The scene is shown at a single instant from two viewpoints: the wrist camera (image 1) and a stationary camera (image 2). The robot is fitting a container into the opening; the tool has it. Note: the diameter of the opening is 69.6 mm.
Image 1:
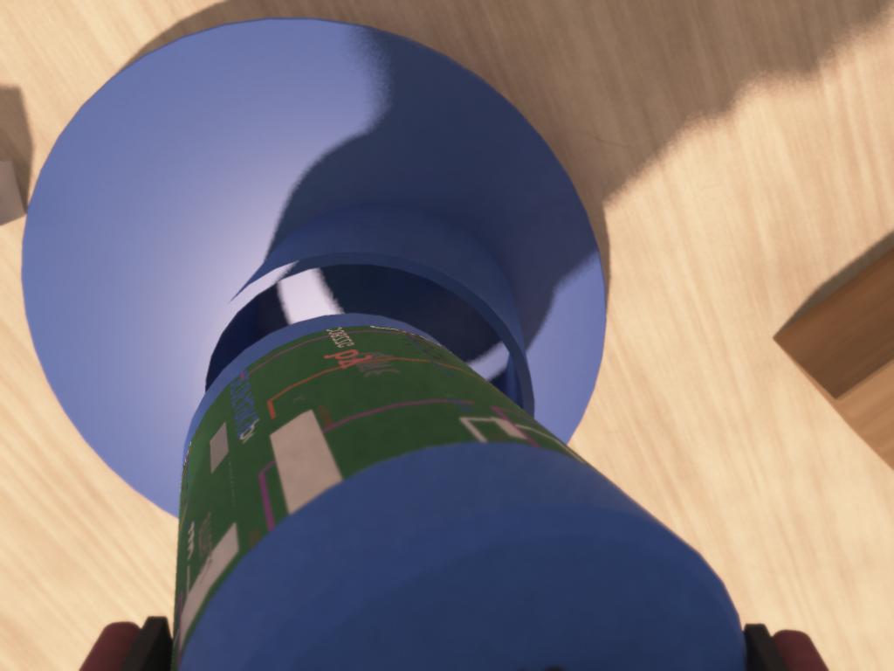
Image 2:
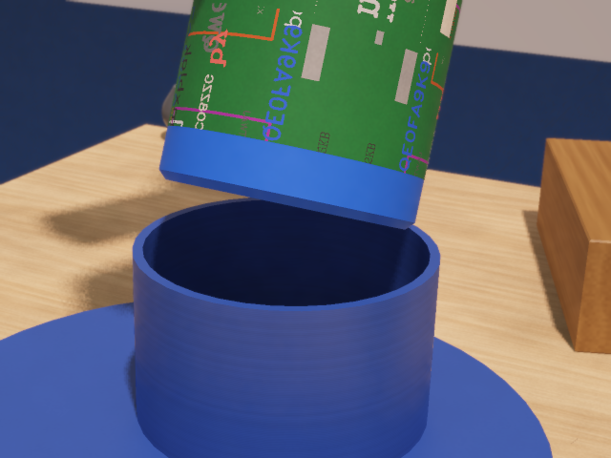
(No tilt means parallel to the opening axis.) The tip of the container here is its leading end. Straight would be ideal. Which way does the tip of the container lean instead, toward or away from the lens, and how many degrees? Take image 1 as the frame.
Away from the lens, 14°
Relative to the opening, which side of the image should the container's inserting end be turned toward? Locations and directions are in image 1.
Right
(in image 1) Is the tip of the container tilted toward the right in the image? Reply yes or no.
no
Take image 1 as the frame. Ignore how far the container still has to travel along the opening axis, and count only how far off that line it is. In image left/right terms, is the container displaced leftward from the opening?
Yes
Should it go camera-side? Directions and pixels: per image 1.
Yes.
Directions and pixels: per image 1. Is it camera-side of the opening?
No.
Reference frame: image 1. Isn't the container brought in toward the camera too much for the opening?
No
